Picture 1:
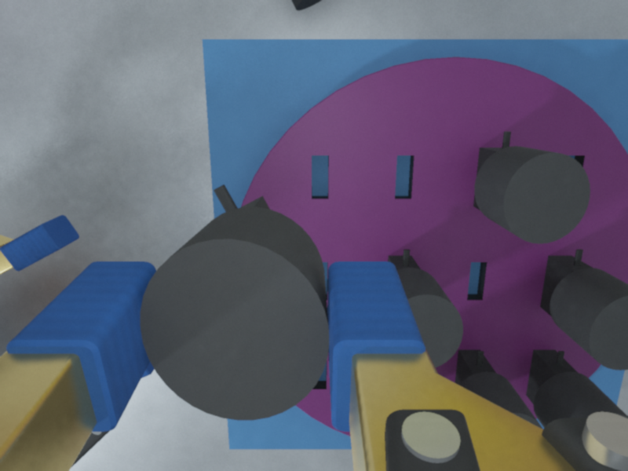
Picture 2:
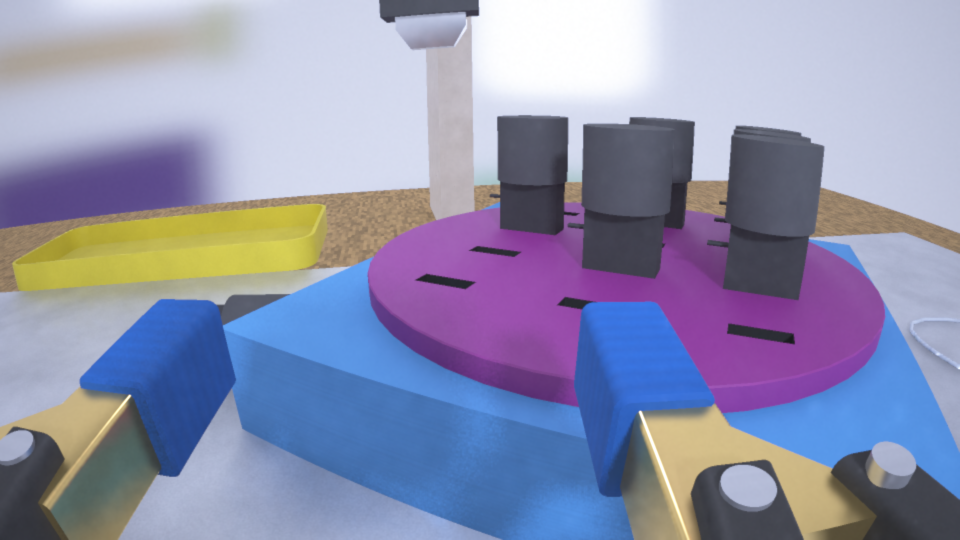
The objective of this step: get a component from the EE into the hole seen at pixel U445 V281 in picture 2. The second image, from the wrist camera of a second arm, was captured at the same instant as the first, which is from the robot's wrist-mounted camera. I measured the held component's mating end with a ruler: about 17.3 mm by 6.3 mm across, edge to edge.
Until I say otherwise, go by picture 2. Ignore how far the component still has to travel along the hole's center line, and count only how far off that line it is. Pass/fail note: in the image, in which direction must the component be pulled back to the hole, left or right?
Right
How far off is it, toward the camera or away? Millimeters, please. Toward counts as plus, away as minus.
+15 mm
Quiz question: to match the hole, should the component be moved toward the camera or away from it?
Away from it
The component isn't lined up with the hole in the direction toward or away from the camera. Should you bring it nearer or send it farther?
Farther
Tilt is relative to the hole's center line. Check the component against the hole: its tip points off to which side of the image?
Right
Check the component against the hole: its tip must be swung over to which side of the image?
Left
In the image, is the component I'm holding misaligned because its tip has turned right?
Yes
